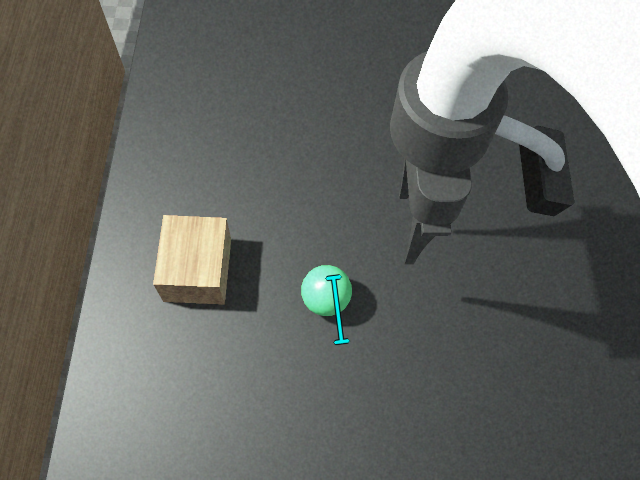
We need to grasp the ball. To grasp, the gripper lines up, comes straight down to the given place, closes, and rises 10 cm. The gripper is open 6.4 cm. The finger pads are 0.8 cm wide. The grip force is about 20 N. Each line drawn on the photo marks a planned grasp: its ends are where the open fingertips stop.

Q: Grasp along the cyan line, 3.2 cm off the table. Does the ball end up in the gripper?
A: No
